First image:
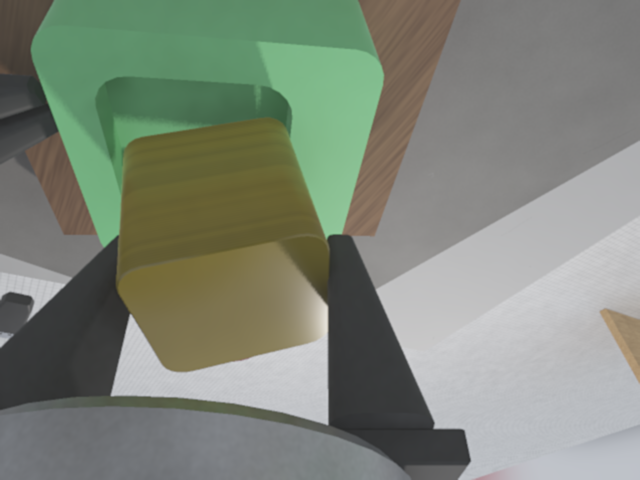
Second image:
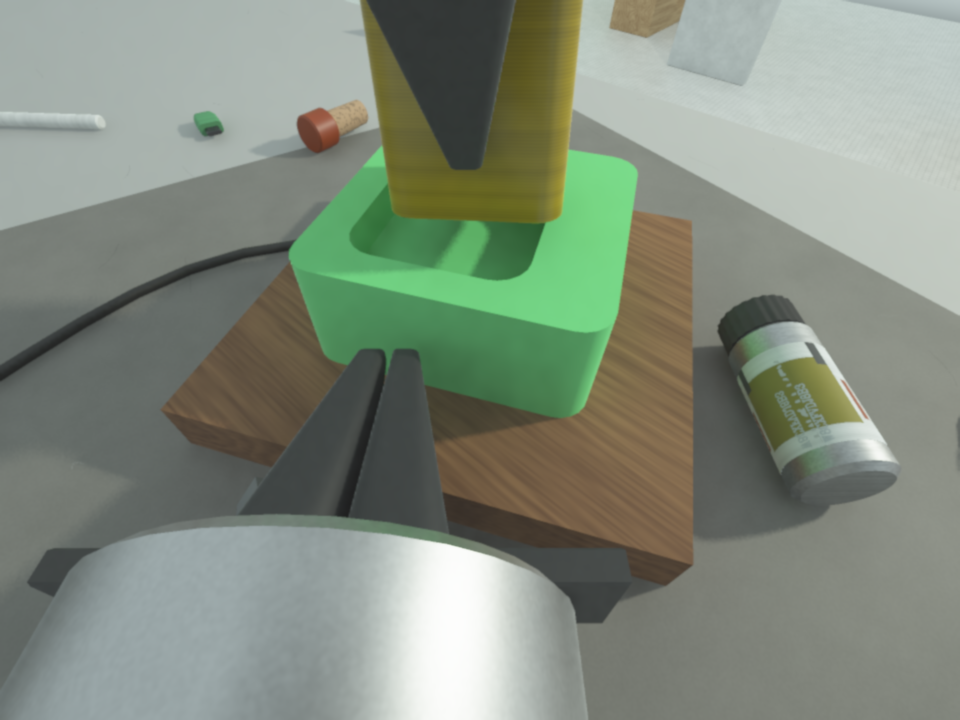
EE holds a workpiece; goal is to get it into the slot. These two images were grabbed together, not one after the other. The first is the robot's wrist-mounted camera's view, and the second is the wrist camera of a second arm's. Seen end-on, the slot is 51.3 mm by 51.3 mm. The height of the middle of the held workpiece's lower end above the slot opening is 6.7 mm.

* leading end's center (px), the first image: [219, 189]
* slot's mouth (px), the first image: [201, 158]
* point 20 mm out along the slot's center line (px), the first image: [197, 207]
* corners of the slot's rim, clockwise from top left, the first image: [86, 73], [295, 87], [281, 217], [126, 215]
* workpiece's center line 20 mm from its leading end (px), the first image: [226, 236]
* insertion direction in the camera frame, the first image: [-0.11, -0.78, 0.61]
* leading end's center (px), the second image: [483, 186]
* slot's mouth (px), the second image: [457, 213]
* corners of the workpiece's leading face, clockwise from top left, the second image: [424, 158], [562, 161], [562, 225], [386, 218]
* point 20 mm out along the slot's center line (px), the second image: [456, 145]
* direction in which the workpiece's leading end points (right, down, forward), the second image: [0.02, 0.74, 0.67]
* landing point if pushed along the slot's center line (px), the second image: [482, 207]
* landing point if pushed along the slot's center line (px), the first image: [219, 174]

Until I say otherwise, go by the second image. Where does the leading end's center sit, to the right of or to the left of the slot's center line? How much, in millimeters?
7 mm right

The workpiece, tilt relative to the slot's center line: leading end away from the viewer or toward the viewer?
toward

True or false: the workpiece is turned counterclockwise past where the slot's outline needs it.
True

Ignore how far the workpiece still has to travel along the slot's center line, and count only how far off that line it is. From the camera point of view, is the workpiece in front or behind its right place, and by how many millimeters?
Behind, 3 mm

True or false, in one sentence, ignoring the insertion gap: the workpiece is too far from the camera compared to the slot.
True, it is too far from the camera.

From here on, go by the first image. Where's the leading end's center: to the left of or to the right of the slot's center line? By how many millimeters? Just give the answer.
6 mm right
